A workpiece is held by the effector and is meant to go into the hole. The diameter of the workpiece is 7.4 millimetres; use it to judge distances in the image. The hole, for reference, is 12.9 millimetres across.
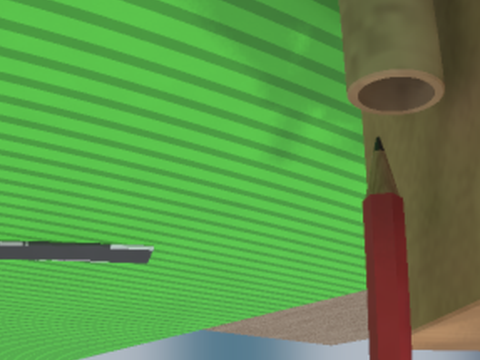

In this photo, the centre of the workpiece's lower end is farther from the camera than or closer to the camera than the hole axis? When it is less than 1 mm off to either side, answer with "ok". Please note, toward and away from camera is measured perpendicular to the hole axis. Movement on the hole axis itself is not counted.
Farther
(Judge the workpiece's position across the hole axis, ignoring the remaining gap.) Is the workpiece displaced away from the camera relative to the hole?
Yes
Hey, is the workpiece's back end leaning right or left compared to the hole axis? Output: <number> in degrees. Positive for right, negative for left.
0
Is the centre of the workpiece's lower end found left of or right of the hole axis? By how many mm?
Left, 3.9 mm
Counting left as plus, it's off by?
3.9 mm
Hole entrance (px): (396, 94)
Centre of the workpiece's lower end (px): (377, 137)
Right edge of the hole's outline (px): (434, 92)
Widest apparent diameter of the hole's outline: 77 px
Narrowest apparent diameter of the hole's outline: 34 px
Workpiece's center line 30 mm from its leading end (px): (388, 299)
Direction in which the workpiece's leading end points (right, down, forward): [0.00, -0.99, 0.15]
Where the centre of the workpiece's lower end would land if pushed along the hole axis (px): (377, 131)
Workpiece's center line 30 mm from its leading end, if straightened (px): (388, 299)
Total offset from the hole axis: 14.9 mm
